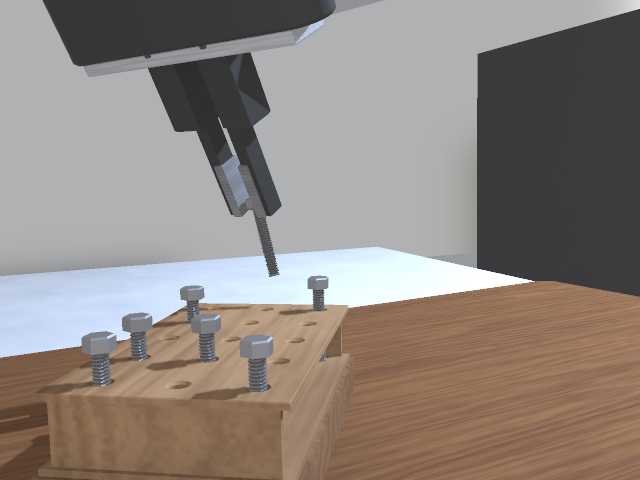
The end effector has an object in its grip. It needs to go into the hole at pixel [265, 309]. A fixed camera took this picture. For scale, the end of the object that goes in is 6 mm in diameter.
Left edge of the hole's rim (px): (259, 309)
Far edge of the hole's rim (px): (265, 307)
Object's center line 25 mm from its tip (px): (262, 227)
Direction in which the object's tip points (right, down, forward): [0.25, 0.96, -0.10]
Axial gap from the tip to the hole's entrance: 15.1 mm
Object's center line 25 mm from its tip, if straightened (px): (272, 225)
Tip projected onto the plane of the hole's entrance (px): (275, 305)
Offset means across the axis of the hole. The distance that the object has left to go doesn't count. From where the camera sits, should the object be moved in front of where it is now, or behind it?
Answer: in front
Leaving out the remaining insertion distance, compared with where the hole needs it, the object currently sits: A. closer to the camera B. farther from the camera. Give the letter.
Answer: B
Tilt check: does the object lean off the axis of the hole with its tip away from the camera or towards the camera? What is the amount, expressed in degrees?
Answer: Towards, 13.3 degrees
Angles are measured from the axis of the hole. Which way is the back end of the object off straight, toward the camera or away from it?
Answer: Away from the camera, by 13.3°.
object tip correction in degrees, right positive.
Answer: -12.0
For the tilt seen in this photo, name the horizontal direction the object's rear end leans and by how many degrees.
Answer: Left, 12.0°
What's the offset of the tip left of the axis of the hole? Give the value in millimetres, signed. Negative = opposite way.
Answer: -5.0
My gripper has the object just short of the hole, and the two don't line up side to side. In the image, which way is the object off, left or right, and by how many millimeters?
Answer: Right, 5.0 mm
